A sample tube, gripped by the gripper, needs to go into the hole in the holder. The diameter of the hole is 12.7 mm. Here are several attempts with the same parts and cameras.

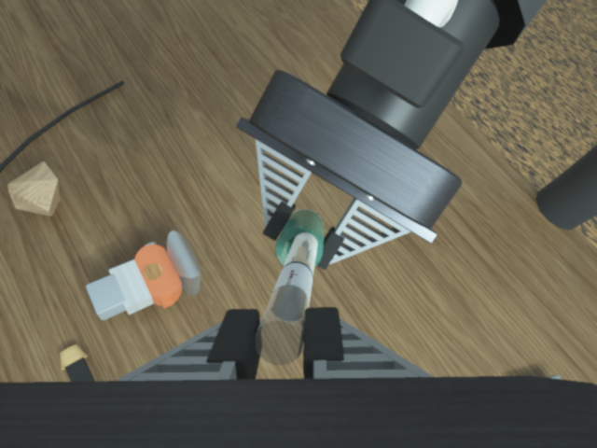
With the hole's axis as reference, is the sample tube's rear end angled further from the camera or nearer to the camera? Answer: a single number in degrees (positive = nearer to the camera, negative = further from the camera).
2
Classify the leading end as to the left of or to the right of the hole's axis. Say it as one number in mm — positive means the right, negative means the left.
2.4
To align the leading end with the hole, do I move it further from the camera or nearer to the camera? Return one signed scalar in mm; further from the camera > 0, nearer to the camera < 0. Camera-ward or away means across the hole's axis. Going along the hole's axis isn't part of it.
4.9
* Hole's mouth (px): (298, 250)
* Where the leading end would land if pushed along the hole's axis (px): (305, 242)

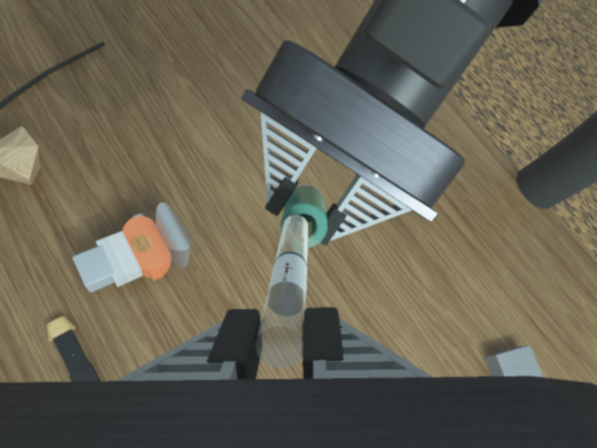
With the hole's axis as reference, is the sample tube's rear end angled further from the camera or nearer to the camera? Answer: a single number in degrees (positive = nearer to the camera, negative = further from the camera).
0
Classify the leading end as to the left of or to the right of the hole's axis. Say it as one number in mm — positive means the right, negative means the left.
-3.9
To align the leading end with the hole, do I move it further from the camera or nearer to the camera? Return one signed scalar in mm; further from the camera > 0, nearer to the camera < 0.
2.0
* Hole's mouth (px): (303, 226)
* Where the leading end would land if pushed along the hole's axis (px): (296, 221)
